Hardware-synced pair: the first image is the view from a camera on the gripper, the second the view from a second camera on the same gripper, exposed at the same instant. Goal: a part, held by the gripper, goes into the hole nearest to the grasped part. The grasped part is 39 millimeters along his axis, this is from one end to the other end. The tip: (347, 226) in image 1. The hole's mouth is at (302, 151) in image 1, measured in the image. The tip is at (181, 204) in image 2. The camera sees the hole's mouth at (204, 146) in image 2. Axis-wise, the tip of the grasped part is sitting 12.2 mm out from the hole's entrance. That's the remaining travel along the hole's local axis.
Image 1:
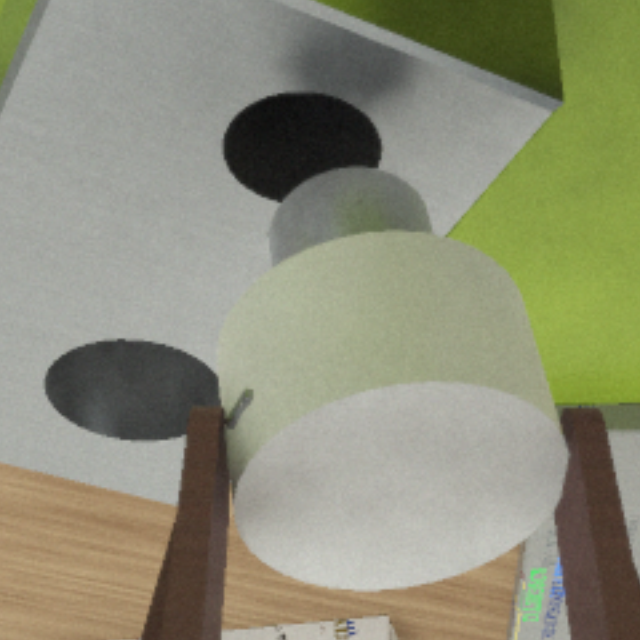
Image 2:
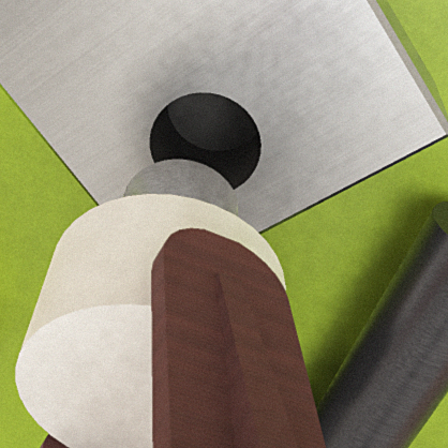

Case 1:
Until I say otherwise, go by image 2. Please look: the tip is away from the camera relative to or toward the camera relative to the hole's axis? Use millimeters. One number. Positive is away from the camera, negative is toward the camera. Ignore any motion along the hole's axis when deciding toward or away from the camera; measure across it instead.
5
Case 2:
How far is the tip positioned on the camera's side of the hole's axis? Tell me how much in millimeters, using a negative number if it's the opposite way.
-5
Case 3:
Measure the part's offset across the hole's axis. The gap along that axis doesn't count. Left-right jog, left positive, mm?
-1 mm
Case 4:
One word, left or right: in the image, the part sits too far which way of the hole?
left
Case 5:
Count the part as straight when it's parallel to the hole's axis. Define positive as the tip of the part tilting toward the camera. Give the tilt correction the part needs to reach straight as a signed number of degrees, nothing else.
-9.0
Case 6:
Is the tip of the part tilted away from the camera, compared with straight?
No
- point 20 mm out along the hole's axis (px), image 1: (299, 280)
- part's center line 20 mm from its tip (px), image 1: (373, 353)
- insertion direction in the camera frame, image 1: [0.00, -0.85, 0.53]
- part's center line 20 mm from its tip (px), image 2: (166, 290)
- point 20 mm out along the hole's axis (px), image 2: (188, 201)
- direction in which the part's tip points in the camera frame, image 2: [0.14, -0.66, 0.74]
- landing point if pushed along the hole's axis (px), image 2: (191, 171)
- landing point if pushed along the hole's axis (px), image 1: (347, 149)
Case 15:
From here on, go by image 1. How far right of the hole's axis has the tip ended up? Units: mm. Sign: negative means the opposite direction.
5
